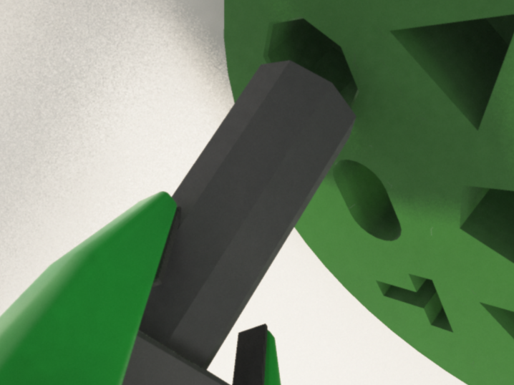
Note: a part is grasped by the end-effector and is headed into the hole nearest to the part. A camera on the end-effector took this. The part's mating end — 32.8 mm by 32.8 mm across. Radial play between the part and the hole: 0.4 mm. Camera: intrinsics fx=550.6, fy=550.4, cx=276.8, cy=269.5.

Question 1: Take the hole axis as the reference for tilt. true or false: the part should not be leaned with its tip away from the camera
false

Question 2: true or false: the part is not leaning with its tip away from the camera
true

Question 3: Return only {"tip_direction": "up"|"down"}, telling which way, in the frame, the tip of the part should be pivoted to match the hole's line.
{"tip_direction": "down"}

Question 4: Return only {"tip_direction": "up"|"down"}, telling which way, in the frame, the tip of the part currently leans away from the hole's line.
{"tip_direction": "up"}

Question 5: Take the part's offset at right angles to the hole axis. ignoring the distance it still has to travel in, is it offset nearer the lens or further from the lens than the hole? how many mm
nearer the lens, 2 mm

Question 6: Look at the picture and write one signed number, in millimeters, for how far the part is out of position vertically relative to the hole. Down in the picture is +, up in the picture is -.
+6 mm

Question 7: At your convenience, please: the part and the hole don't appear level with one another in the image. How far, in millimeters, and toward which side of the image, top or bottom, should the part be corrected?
Toward the top, 6 mm
